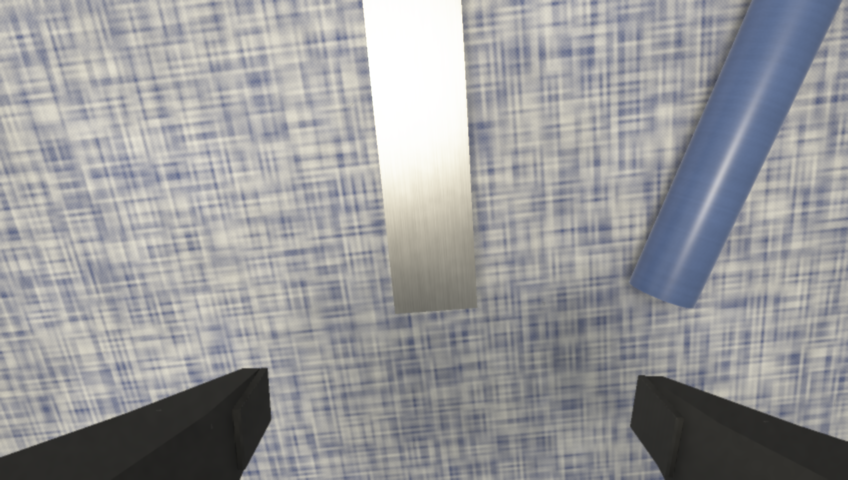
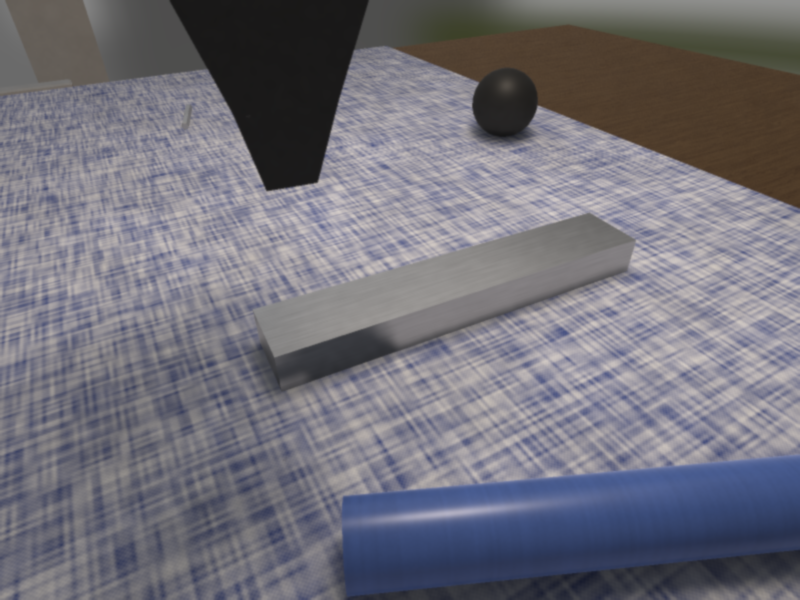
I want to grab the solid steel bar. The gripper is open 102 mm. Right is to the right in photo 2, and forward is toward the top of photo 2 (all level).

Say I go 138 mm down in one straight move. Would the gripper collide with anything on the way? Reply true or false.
true
